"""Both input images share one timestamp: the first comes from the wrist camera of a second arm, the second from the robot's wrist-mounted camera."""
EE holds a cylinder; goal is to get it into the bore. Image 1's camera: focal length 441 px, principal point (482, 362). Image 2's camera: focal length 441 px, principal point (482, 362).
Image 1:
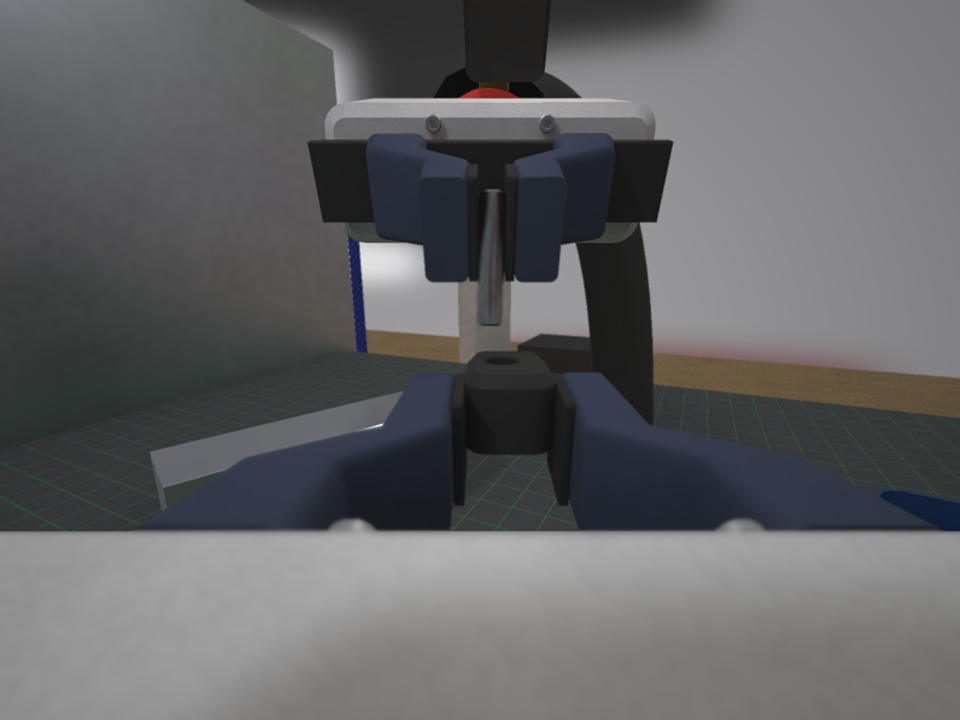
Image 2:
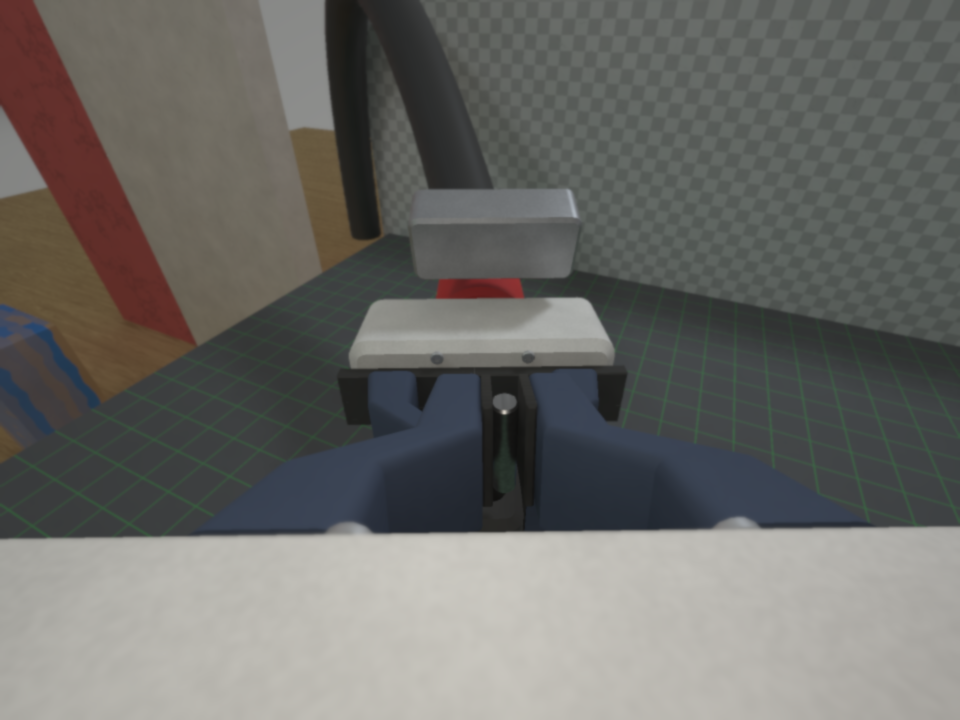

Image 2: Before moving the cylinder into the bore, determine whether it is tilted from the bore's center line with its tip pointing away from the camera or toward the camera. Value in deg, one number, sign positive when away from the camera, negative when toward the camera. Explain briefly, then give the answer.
Tip at (504, 483)
20 mm back along its center line: (504, 428)
If it were straight, that would be at (506, 425)
The difference has a component of 3.5 px toward the camera
At about 3.29 px/mm, that's 3.5 / 3.29 = 1.1 mm
Its rear end leans asin(1.1 / 20) = 3° that way, so its tip points away from the camera
So: 3

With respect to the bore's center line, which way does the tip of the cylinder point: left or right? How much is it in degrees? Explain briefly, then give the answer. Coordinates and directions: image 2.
Tip at (504, 483)
20 mm back along its center line: (504, 428)
If it were straight, that would be at (506, 425)
The difference has a component of 2.1 px left
At about 4.62 px/mm, that's 2.1 / 4.62 = 0.5 mm
Its rear end leans asin(0.5 / 20) = 1° that way, so its tip points right
So: Right, 1°

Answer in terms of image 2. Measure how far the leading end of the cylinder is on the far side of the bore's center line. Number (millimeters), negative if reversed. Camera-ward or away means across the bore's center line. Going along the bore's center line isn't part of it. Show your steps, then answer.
Image 2: tip at (504, 483), bore at (491, 489)
Image 1: tip at (489, 324), bore at (502, 360)
Let g be the gap along the axis, d the offset away from image 2's camera, and s the offset to the right in image 2
s ≈ 3.0 mm
In image 2 it looks 1.3 mm out along the axis: 0.61 g + 0.79 d - 0.02 s = 1.3
In image 1 it looks 7.9 mm out along the axis: 0.97 g - 0.25 d + 0.01 s = 7.9
Solving: g = 7.1 mm, d = -3.8 mm
So: -3.8

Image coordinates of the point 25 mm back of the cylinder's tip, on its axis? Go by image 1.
(492, 207)

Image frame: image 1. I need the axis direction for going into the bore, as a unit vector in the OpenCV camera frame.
[0.00, 0.97, 0.26]

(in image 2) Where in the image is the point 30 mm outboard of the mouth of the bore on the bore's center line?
(493, 403)

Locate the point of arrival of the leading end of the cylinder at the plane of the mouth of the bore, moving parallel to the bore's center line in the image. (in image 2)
(503, 501)

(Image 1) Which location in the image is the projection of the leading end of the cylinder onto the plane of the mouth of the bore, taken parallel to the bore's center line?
(489, 355)
